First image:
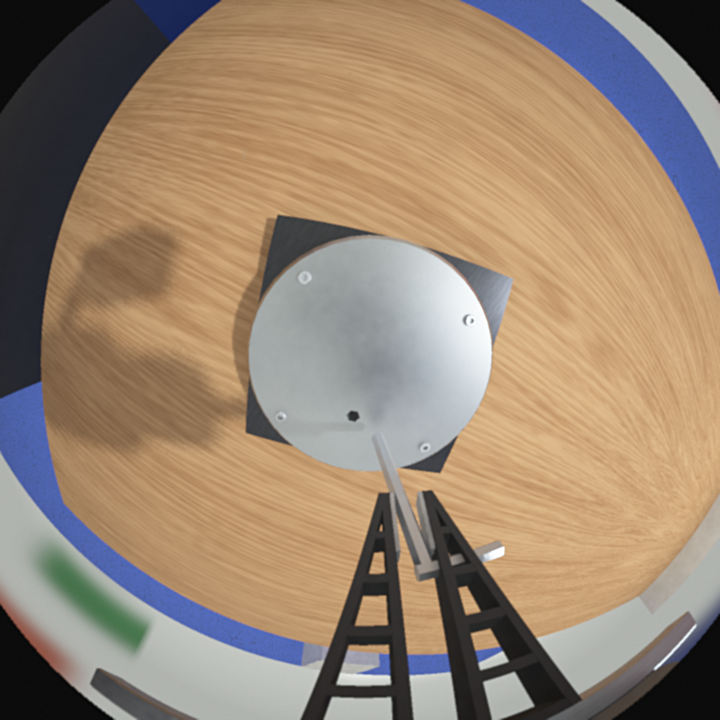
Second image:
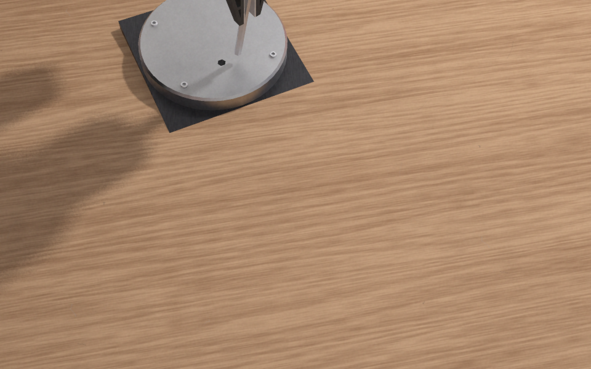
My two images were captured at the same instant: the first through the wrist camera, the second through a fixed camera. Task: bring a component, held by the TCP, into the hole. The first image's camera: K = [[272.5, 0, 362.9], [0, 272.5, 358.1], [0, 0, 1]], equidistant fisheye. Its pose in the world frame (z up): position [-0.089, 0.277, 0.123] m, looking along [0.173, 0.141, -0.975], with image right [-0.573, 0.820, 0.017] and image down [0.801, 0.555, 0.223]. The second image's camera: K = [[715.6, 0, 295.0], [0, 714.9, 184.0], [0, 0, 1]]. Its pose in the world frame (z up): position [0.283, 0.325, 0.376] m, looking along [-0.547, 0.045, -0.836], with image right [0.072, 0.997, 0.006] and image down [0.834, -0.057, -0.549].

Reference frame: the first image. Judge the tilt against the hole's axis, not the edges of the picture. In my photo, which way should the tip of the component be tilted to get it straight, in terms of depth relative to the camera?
Away from the camera

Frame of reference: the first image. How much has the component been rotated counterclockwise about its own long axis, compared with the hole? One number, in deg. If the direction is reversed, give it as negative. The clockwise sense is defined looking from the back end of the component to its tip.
14

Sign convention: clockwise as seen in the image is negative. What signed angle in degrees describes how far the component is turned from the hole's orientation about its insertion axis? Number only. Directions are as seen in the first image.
14

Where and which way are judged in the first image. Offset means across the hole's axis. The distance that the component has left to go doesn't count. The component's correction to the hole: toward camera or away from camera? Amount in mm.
Toward camera, 5.4 mm.

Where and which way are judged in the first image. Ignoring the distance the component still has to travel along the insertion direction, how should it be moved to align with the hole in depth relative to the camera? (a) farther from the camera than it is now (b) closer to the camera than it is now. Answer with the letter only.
b

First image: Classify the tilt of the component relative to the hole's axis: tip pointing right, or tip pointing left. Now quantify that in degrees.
9 degrees left

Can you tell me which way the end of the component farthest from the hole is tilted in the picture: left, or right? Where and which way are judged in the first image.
Right

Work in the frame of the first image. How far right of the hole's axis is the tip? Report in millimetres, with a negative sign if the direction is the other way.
9.6

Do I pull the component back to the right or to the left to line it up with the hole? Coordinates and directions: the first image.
left
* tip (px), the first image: [377, 436]
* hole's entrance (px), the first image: [353, 416]
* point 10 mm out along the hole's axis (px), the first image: [352, 429]
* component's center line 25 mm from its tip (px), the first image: [393, 480]
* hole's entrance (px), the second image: [221, 62]
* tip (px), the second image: [237, 53]
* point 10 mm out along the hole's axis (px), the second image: [220, 52]
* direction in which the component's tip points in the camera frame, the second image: [-0.19, 0.54, 0.82]
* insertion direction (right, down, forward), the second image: [-0.04, 0.49, 0.87]
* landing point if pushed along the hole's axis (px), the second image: [237, 60]
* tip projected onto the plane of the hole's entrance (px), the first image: [376, 427]

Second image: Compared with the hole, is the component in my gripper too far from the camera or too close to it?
It's too far from the camera.
